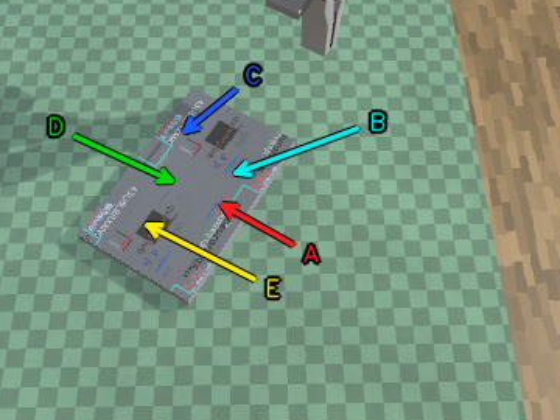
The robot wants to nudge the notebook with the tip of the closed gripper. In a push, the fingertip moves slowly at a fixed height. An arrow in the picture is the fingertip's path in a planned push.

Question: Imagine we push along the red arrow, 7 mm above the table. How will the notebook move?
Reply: It slides along with almost no turn.
